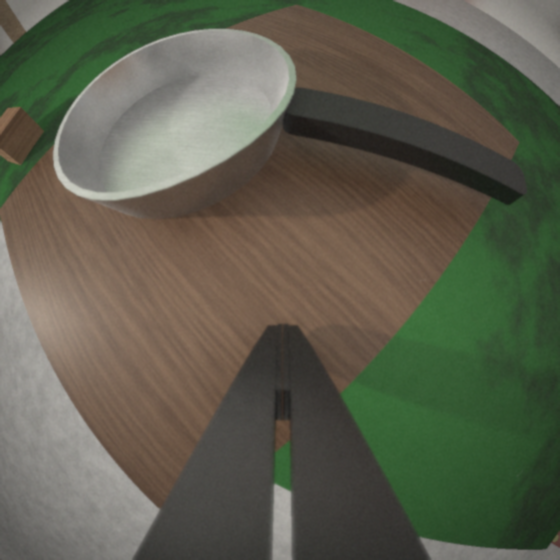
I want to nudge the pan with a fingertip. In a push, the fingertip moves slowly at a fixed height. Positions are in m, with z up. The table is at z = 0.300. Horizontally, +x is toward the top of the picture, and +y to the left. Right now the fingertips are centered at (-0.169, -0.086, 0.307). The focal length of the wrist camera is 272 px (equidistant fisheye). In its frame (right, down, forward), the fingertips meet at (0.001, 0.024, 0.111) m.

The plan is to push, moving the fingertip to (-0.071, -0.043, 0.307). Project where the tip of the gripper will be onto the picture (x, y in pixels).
(203, 149)

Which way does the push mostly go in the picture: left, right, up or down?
up

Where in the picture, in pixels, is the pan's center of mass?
(191, 118)

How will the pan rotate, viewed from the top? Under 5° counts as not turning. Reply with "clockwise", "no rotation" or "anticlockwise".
no rotation
